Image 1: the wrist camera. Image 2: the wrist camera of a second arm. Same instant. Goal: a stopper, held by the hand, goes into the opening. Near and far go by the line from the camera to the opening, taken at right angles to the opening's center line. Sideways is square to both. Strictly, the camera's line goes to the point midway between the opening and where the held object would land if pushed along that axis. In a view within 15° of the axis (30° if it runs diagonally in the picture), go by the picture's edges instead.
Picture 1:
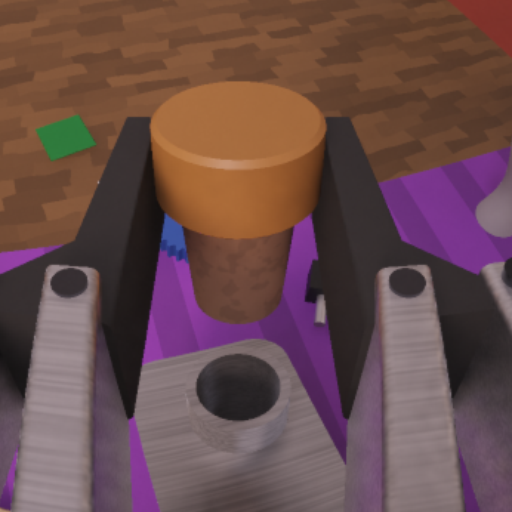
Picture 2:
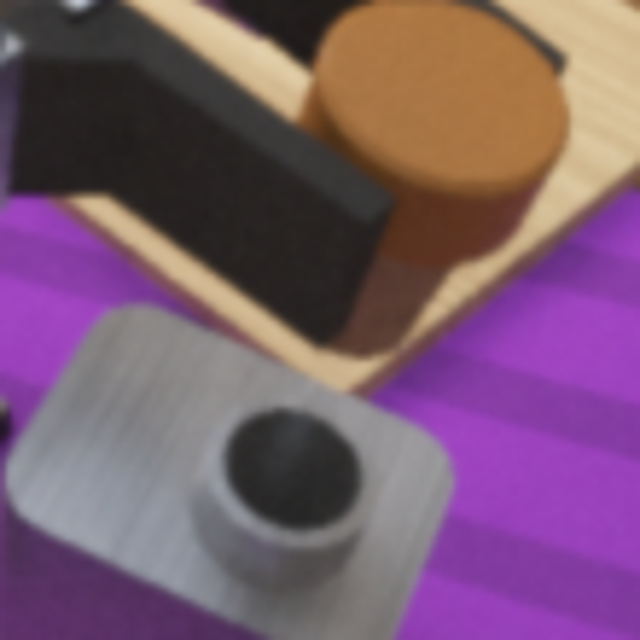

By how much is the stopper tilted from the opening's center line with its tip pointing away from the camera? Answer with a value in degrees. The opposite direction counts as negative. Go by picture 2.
0.8
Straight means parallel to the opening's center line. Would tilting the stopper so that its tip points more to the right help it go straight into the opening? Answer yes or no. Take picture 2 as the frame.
yes
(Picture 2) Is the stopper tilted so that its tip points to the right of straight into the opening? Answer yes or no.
no
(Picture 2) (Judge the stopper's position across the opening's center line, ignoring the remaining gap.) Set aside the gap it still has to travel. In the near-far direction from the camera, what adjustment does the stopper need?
Move it nearer the camera.
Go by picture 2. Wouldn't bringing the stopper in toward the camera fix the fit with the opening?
Yes
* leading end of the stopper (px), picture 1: (238, 292)
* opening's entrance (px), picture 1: (238, 386)
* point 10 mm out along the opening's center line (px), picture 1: (238, 364)
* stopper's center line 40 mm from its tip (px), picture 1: (238, 126)
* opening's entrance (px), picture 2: (293, 468)
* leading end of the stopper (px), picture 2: (348, 302)
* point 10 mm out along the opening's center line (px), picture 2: (308, 431)
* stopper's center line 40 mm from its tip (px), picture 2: (442, 98)
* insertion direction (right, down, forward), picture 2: [-0.17, 0.61, 0.77]
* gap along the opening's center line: 39.2 mm
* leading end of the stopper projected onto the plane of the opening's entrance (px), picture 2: (284, 460)
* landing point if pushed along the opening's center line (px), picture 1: (238, 391)
